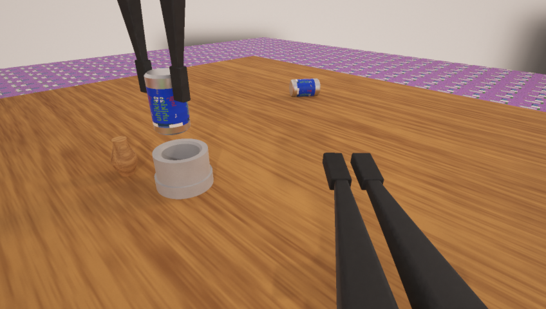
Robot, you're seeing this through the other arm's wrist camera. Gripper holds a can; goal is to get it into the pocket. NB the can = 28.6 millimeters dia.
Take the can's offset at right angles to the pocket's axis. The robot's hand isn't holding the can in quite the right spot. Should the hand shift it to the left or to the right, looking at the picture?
It should shift it to the right.

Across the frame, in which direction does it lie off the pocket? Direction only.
left
